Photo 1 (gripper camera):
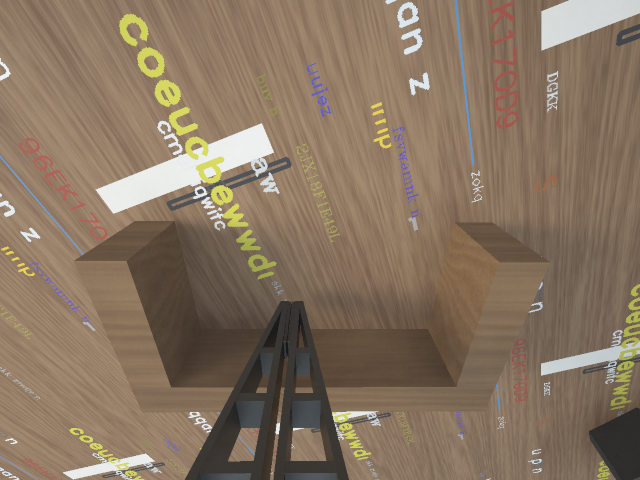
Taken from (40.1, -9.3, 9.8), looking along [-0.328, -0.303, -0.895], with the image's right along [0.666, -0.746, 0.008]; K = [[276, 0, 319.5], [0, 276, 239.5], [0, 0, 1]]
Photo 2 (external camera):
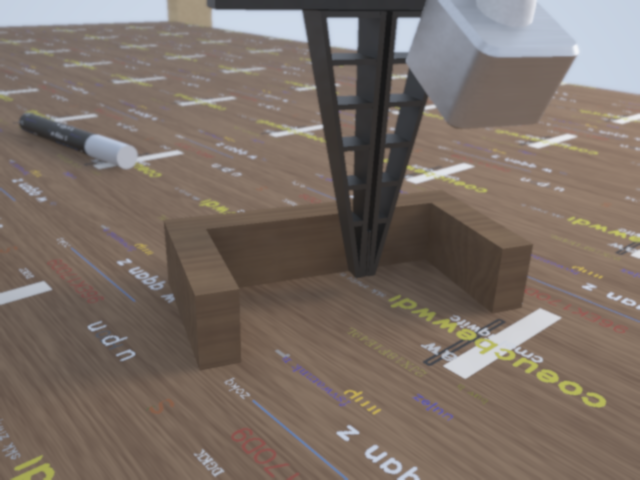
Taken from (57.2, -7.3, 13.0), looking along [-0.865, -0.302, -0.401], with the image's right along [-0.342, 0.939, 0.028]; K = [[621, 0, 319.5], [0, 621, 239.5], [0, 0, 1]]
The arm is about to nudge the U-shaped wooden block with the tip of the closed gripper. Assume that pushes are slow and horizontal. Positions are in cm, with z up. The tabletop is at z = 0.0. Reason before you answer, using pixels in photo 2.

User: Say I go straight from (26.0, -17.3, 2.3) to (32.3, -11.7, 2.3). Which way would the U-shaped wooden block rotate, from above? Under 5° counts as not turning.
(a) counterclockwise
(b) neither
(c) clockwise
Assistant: Center of mass: (331, 252)
Path: (337, 180) to (412, 238)
Looking along the push, its line passes 3.2 cm left of the center of mass.
Pushing on the left turns it clockwise.
Answer: c
